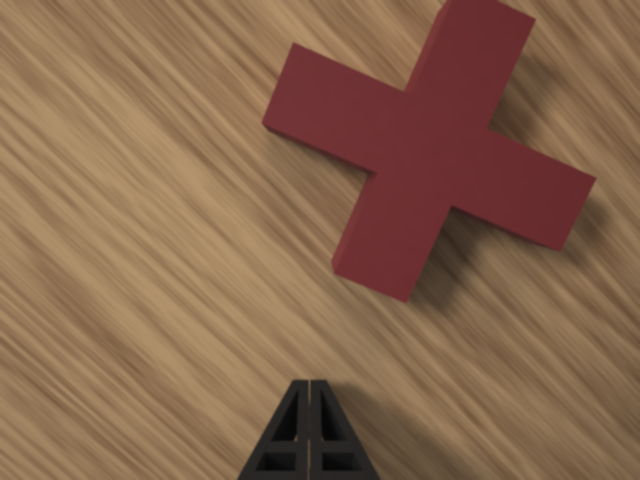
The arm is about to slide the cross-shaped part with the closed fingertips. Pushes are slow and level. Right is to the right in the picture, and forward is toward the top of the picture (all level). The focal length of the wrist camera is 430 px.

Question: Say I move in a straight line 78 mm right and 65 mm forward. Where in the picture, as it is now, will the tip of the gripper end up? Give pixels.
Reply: (609, 163)

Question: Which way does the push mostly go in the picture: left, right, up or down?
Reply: right

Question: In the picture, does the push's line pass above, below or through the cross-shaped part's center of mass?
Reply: Below it

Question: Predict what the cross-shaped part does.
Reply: It slides, and turns counterclockwise by about 35° (seen from above).
